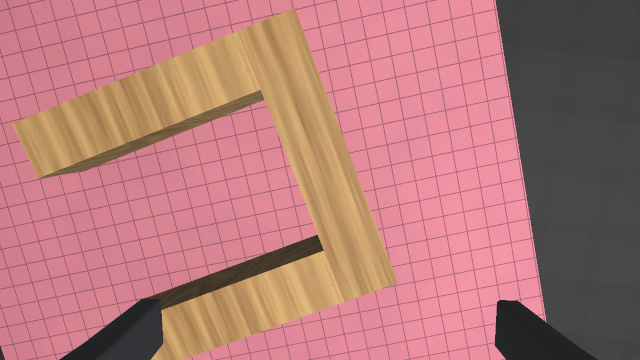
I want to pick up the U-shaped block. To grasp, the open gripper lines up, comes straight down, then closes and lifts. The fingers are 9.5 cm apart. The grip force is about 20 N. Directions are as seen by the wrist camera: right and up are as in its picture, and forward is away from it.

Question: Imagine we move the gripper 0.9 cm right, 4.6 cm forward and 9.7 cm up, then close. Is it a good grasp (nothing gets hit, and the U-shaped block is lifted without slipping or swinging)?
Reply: No
